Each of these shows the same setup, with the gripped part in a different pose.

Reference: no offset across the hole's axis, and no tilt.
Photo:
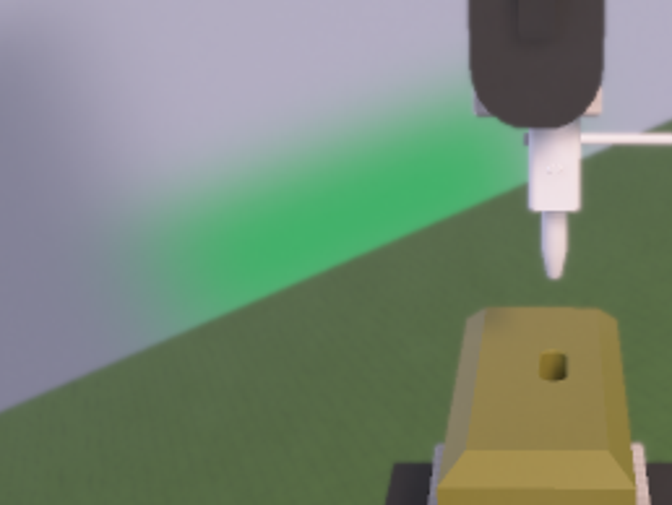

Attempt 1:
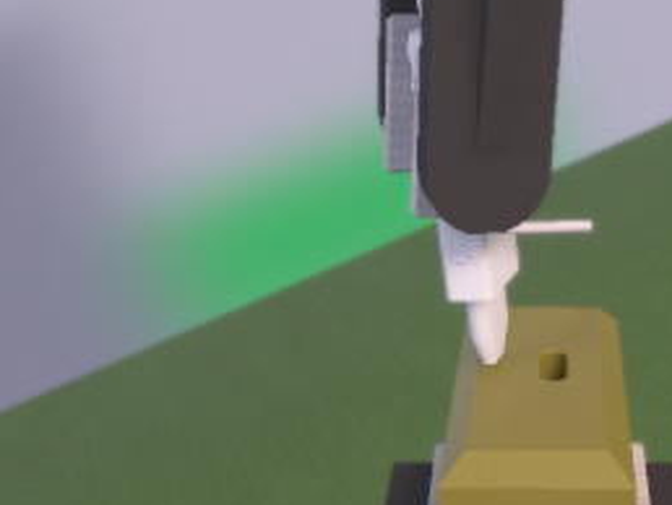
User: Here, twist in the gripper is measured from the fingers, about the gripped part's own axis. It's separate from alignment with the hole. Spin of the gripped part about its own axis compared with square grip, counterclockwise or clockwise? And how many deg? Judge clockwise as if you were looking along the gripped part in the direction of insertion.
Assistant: Clockwise, 31°
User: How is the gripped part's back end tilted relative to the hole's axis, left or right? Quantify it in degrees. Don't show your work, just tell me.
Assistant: Left, 6°
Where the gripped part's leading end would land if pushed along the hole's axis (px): (493, 363)
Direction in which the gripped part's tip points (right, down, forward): [0.11, 0.97, 0.23]
